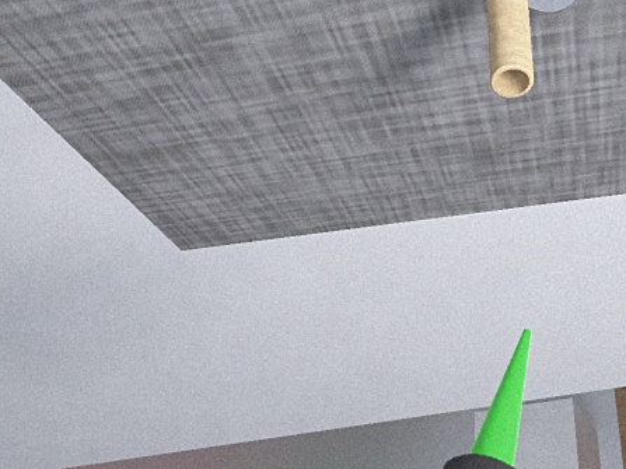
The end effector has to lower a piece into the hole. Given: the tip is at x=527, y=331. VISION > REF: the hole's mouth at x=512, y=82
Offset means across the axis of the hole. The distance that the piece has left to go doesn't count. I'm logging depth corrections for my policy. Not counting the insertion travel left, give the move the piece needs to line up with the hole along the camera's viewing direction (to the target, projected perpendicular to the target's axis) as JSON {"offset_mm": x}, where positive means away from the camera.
{"offset_mm": 8.2}
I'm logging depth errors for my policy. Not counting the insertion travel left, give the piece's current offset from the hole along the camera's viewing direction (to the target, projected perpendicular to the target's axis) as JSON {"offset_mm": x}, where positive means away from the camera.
{"offset_mm": -8.2}
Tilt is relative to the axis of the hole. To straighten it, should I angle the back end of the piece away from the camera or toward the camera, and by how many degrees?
Away from the camera, 19 degrees
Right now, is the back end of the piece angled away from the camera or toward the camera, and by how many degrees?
Toward the camera, 19 degrees
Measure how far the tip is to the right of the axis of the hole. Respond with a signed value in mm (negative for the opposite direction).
-0.1
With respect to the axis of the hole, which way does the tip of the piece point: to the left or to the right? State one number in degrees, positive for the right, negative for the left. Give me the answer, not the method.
+14
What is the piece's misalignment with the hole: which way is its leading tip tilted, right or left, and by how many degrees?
Right, 14 degrees
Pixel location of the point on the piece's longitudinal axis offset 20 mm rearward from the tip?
x=508, y=398
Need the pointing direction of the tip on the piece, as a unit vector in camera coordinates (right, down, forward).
[0.26, -0.73, 0.64]
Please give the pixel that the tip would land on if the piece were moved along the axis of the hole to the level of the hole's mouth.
x=510, y=60
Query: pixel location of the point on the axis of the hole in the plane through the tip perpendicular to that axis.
x=528, y=345
